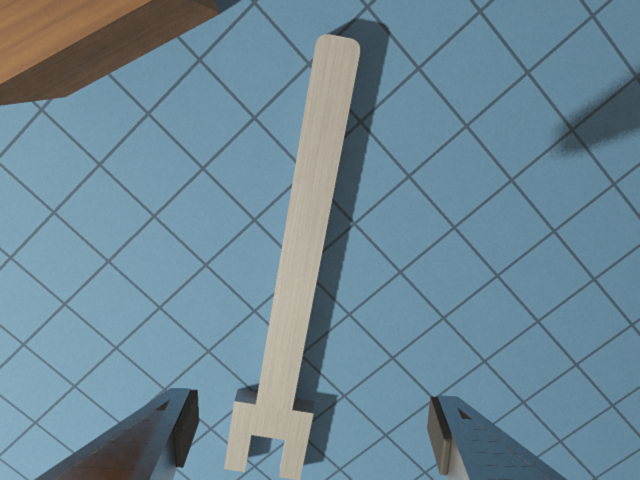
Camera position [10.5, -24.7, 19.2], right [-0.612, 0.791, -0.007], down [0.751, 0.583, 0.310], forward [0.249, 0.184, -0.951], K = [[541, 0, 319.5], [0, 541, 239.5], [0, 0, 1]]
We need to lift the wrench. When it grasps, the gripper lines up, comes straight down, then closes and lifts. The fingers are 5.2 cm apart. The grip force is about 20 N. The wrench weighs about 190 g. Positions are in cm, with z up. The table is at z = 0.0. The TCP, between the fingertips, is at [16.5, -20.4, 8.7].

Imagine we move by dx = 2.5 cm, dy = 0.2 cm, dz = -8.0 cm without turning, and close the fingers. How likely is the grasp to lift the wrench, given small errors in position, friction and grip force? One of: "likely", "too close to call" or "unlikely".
too close to call

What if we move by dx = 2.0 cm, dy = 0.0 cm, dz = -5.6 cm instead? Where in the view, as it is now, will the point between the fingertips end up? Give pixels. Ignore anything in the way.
[279, 348]

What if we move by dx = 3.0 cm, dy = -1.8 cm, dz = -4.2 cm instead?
[211, 360]

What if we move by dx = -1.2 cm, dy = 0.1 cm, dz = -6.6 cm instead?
[340, 268]

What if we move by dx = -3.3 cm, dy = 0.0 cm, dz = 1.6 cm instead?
[422, 338]

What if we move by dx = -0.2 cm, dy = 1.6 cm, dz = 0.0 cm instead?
[374, 440]
